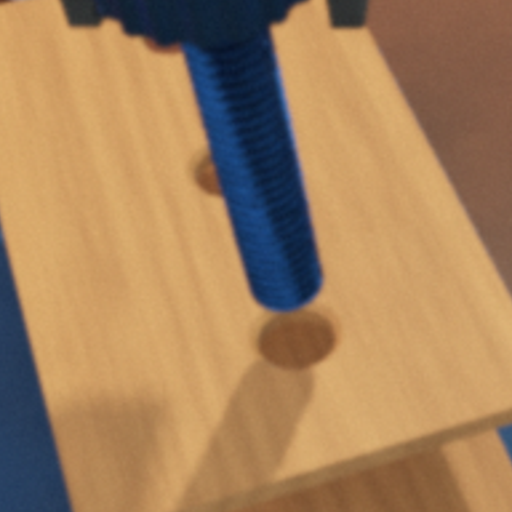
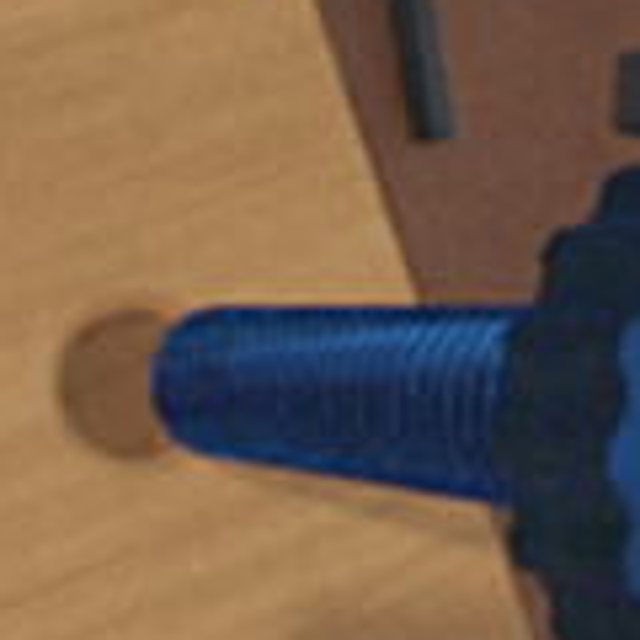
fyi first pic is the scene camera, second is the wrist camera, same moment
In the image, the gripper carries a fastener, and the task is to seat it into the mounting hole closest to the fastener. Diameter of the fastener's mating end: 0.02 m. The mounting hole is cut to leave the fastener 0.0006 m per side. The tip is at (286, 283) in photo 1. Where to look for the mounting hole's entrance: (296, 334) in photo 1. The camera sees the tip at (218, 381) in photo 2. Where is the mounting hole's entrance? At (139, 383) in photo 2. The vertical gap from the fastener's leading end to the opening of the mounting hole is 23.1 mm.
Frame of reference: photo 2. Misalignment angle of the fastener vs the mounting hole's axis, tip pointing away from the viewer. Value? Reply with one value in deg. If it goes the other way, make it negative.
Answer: -3
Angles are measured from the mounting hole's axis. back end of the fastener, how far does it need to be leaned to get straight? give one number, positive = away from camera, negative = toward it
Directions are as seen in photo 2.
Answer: -3°
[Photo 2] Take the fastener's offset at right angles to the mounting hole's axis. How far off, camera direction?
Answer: 2.4 mm too far from the camera.
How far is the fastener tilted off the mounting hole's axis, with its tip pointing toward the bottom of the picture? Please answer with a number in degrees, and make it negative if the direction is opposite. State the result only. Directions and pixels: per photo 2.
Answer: -4
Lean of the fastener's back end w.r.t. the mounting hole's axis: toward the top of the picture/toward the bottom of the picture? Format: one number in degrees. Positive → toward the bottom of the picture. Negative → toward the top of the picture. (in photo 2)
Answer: 4
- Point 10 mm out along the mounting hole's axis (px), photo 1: (292, 309)
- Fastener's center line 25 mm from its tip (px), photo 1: (271, 220)
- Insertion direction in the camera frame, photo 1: [-0.01, 0.67, 0.74]
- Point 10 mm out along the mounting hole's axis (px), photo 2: (164, 381)
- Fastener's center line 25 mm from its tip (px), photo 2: (307, 388)
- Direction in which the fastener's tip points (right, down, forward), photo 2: [-0.55, 0.01, 0.84]
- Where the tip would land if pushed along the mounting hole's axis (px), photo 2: (156, 385)
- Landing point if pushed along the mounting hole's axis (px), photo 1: (294, 341)
